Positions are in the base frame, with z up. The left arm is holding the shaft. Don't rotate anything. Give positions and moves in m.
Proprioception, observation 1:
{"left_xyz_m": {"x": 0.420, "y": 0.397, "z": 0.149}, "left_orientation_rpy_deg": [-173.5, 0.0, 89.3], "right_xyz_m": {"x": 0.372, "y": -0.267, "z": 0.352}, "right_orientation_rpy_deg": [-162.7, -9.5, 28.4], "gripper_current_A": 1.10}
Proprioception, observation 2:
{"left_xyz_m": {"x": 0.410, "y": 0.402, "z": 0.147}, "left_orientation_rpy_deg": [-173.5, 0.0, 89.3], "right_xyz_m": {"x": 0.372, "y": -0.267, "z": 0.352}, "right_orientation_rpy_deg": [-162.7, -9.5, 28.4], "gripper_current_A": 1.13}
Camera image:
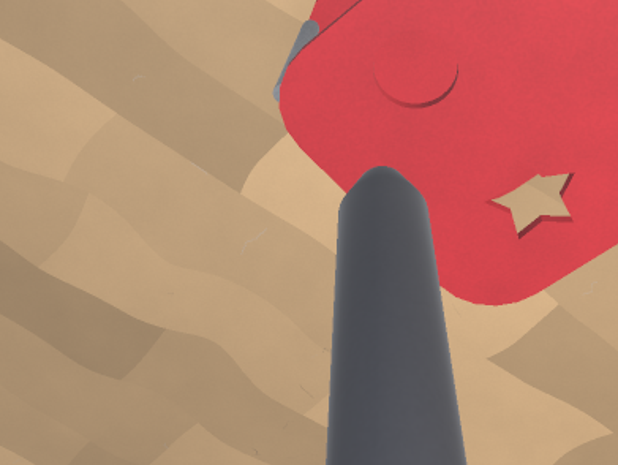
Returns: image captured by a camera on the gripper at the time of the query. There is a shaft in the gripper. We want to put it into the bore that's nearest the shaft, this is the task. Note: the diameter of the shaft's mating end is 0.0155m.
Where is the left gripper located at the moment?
{"x": 0.410, "y": 0.402, "z": 0.147}
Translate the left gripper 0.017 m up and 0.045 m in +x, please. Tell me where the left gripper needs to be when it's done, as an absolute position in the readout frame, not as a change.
{"x": 0.455, "y": 0.402, "z": 0.164}
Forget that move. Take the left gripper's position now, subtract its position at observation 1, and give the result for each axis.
{"x": -0.010, "y": 0.005, "z": -0.002}
